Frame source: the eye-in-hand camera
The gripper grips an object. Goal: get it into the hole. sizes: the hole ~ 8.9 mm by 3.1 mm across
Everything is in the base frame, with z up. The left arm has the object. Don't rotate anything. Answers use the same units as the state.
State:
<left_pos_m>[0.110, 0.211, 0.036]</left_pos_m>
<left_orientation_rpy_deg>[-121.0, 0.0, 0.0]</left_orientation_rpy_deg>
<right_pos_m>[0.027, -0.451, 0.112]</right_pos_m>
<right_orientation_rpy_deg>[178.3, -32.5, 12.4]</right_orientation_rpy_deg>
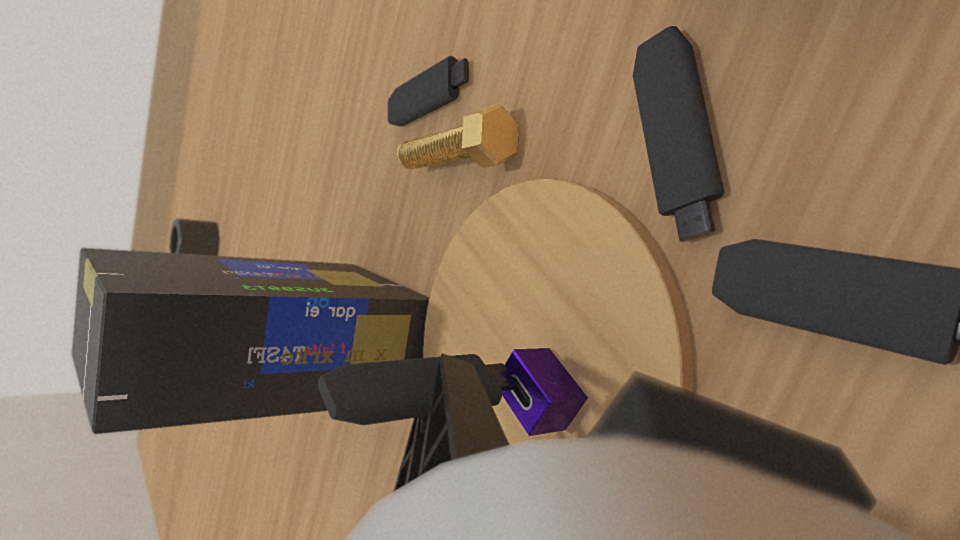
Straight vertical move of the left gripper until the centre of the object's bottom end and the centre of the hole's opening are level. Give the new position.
[0.110, 0.211, 0.036]
